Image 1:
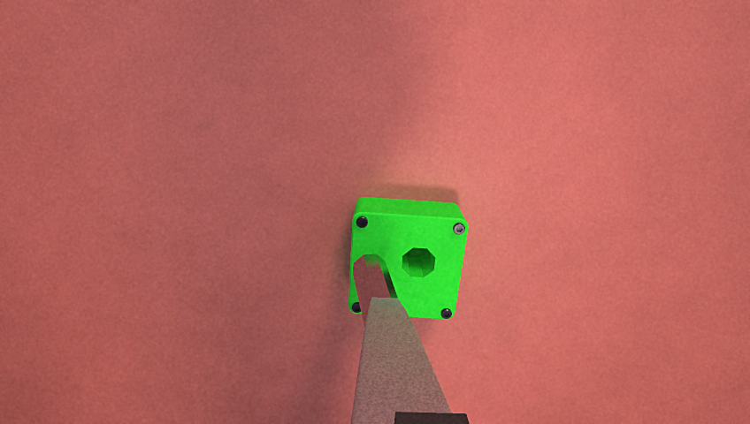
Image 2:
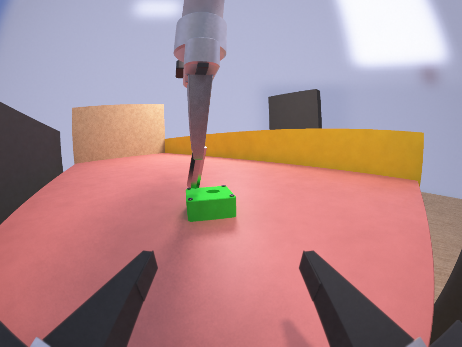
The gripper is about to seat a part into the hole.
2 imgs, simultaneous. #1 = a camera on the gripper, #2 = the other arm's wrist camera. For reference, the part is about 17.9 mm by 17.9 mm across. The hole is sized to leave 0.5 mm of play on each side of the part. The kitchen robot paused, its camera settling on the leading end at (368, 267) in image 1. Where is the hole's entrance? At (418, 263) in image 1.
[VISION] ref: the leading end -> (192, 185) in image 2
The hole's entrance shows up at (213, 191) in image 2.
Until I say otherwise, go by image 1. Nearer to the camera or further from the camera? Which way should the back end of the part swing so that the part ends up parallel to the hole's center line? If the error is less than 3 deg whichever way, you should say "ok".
nearer

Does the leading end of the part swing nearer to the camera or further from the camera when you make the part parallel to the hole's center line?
further

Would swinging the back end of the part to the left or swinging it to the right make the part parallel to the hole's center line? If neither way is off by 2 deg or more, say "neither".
left

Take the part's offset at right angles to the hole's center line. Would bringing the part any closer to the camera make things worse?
Yes
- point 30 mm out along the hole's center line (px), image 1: (423, 290)
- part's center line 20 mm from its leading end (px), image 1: (375, 291)
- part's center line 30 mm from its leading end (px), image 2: (196, 165)
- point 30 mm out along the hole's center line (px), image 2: (212, 170)
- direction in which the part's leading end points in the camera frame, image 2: [-0.22, 0.93, 0.28]
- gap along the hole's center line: 10.0 mm
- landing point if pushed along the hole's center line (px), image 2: (193, 192)
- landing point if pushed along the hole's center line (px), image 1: (369, 259)

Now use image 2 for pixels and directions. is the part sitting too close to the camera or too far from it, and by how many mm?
too close to the camera, 1.8 mm

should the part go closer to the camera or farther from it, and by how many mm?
farther from the camera, 1.8 mm
